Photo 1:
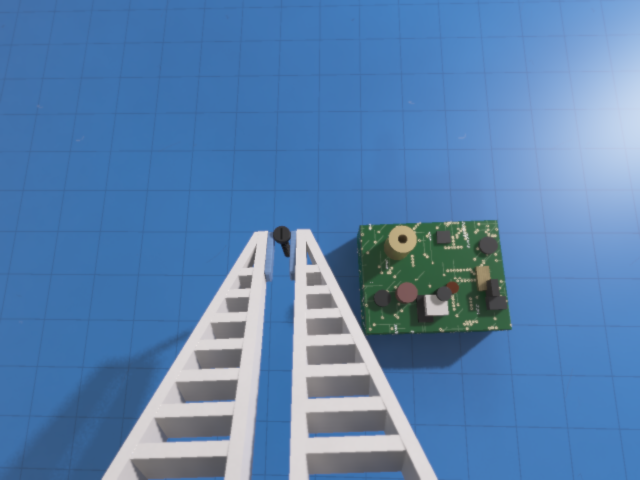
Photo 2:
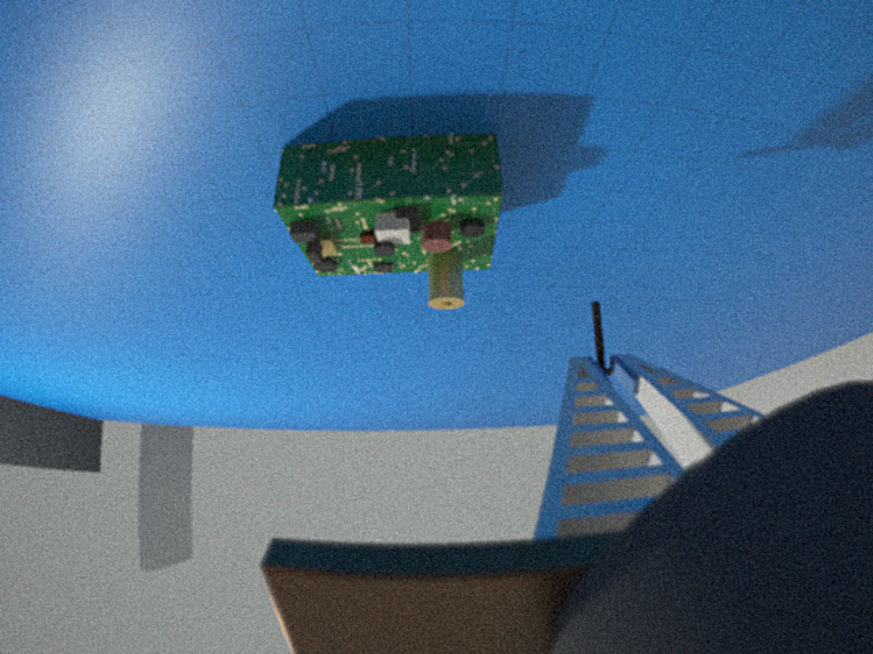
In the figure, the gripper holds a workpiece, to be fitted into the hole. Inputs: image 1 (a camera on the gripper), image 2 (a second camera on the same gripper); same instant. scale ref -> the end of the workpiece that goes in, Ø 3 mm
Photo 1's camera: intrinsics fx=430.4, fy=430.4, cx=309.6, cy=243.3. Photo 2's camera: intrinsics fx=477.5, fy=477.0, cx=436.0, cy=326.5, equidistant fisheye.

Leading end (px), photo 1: (288, 253)
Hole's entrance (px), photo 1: (402, 239)
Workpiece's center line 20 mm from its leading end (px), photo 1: (282, 235)
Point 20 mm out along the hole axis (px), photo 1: (412, 224)
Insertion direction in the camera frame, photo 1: [0.04, 0.23, 0.97]
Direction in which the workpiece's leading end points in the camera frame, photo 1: [0.05, 0.33, 0.94]
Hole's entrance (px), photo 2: (446, 303)
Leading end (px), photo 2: (595, 302)
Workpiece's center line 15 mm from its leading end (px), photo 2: (600, 354)
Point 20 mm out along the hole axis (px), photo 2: (448, 372)
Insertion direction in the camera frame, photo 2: [-0.02, -0.96, 0.29]
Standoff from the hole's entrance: 2 mm
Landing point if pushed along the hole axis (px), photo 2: (594, 294)
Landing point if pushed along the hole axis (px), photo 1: (288, 255)

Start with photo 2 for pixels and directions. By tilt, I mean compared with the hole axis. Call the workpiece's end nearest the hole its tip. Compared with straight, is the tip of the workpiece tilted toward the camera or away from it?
The tip is tilted 6° toward the camera.

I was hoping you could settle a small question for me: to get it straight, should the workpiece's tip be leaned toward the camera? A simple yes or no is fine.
No

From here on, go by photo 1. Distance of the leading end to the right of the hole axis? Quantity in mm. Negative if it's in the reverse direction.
-42

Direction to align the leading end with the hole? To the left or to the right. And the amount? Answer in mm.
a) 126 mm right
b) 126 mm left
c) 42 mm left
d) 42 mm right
d

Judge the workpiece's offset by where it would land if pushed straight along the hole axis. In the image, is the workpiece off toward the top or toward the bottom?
Bottom

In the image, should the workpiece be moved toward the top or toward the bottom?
Top

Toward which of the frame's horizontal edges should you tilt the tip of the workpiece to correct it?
Toward the top edge

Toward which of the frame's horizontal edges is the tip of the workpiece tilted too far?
Toward the bottom edge
